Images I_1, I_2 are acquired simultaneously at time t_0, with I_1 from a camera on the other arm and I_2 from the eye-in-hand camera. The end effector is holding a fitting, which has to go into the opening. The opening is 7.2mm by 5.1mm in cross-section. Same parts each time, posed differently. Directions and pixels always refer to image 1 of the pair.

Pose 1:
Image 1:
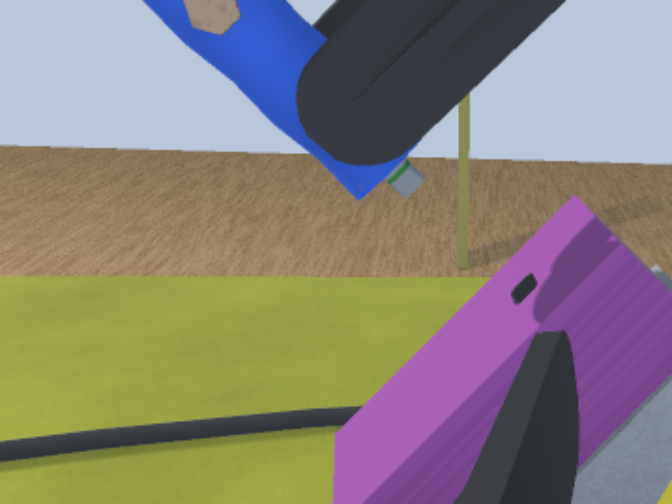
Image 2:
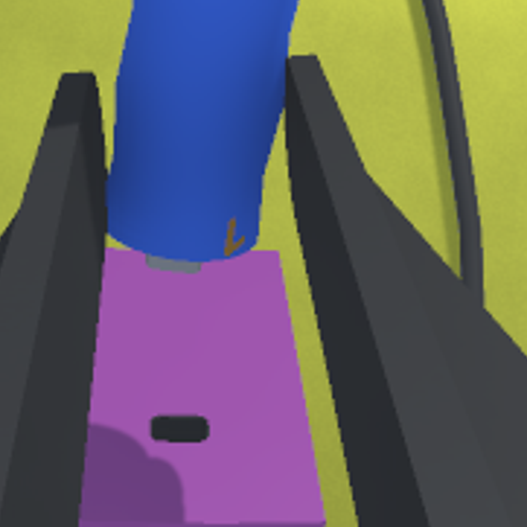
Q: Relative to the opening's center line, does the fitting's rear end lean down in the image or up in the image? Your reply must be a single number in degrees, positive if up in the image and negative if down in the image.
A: 1.1
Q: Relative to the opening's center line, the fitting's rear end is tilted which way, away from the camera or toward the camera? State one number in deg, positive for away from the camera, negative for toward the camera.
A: 6.3
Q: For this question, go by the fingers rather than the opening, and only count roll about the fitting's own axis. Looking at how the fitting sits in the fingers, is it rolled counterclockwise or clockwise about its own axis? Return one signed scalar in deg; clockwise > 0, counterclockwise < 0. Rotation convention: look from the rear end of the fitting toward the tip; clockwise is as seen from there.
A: 0.1
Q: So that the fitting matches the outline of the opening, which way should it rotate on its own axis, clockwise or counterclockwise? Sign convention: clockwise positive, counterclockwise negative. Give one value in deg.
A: 0.0
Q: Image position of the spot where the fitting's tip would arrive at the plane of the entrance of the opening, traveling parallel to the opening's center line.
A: (528, 288)
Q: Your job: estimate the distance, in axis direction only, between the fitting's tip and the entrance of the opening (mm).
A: 25.8 mm

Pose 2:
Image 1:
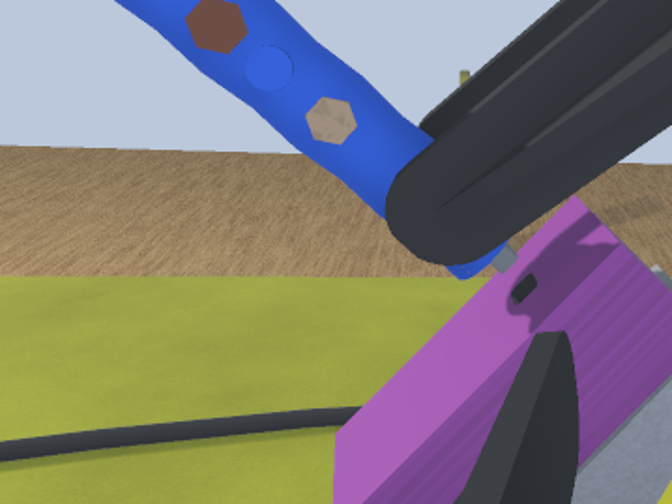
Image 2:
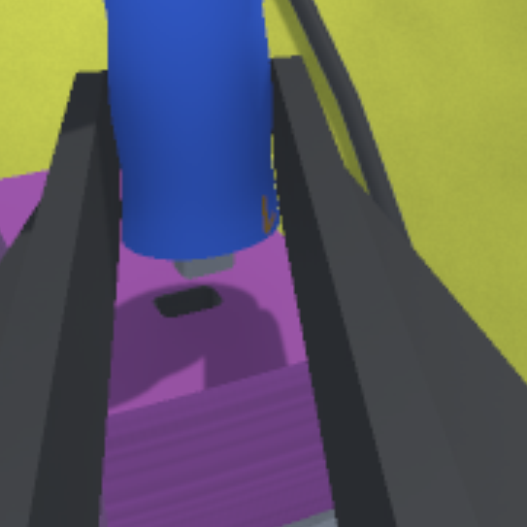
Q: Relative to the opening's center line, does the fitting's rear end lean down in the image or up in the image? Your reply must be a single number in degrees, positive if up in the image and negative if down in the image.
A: -2.1
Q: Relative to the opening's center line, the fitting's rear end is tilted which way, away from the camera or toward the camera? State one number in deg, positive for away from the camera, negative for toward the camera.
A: 1.1
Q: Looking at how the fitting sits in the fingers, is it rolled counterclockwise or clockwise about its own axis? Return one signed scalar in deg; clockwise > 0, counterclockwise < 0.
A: -22.1
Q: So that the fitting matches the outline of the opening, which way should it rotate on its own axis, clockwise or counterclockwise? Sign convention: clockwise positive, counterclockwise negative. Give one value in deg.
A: 2.2
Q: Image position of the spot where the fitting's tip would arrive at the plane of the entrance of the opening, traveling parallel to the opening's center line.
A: (527, 279)
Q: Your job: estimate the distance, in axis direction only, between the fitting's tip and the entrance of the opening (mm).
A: 4.9 mm

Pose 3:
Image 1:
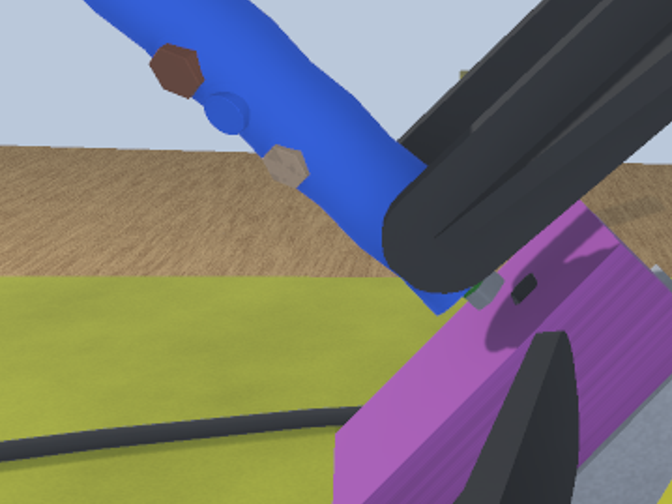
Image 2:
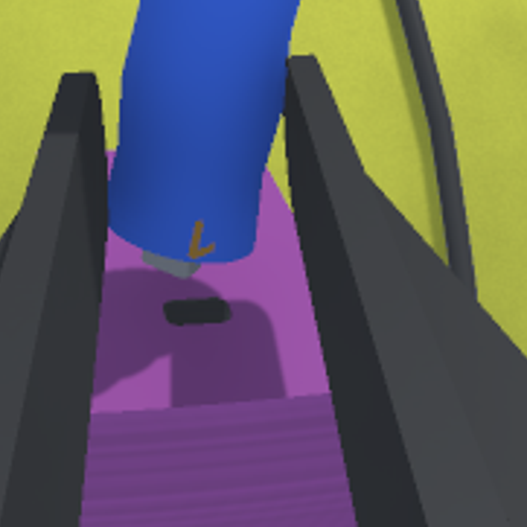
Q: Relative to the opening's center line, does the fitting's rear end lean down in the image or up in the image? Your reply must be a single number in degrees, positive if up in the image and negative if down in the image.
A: 1.1
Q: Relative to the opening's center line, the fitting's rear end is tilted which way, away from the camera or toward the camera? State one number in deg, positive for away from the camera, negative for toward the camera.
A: 7.9
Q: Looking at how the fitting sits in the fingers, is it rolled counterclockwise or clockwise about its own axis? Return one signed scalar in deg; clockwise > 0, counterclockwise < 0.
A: 29.6
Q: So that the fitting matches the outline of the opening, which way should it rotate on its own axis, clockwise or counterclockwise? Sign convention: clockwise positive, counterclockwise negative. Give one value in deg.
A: -38.2
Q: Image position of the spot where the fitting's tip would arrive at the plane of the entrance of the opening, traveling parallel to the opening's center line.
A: (509, 310)
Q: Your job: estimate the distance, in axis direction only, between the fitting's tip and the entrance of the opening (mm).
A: 4.1 mm

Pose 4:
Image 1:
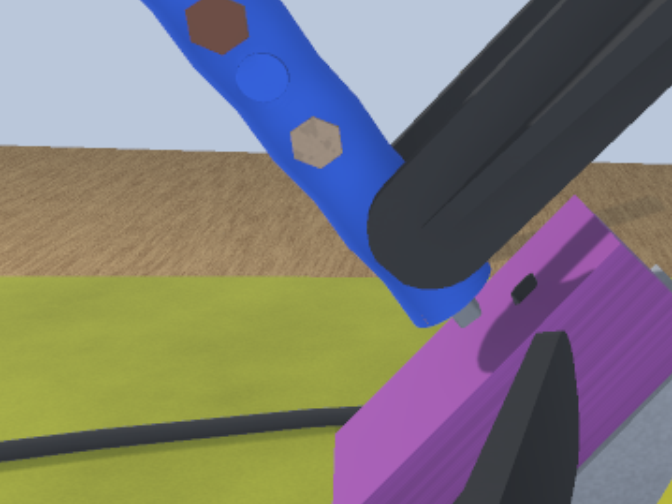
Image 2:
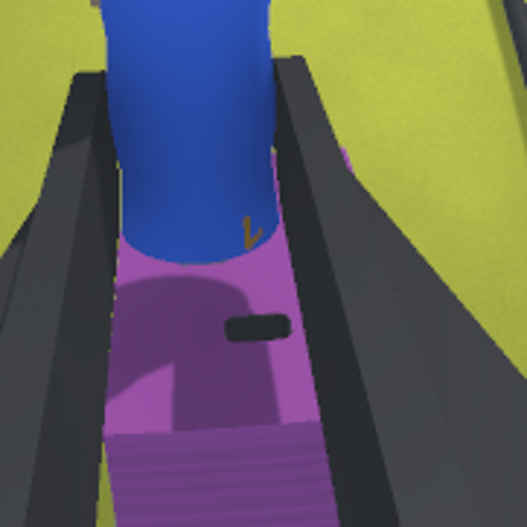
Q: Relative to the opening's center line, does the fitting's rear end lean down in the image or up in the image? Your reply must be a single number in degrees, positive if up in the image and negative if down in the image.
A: 9.3
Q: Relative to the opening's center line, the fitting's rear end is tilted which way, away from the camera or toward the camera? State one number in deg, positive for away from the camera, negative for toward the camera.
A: -0.9
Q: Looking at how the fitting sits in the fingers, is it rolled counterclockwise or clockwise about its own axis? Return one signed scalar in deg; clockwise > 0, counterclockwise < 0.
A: 0.0
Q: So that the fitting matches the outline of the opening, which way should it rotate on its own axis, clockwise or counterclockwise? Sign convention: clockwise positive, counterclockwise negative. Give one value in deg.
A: 0.0
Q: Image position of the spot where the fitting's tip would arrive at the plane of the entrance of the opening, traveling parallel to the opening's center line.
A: (493, 335)
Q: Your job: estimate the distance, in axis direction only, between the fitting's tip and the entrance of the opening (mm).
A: 5.4 mm
